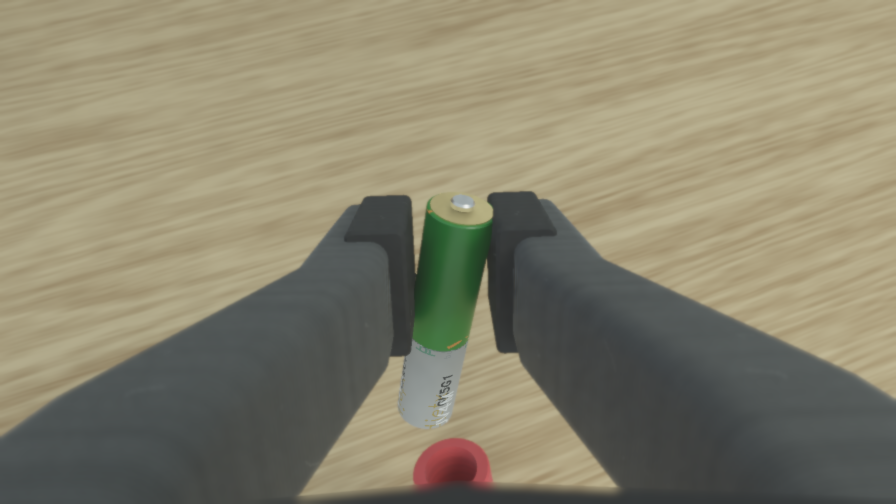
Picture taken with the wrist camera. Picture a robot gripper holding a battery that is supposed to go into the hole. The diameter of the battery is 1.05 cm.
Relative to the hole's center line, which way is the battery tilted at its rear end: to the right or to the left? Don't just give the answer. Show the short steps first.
Tip at [424, 407]
30 mm back along its center line: [448, 282]
If it were straight, that would be at [389, 282]
The difference has a component of 55.9 px to the right
At about 6.22 px/mm, that's 55.9 / 6.22 = 9.0 mm
Its rear end leans asin(9.0 / 30) = 17° that way, so its tip points to the left
Answer: Right
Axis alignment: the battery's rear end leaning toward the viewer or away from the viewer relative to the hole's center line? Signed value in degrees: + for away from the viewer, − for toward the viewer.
-4
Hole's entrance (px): [450, 469]
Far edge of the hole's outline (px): [444, 448]
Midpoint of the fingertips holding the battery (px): [450, 248]
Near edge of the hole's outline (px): [457, 491]
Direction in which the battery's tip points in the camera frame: [-0.15, 0.82, 0.55]
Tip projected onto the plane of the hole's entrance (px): [442, 470]
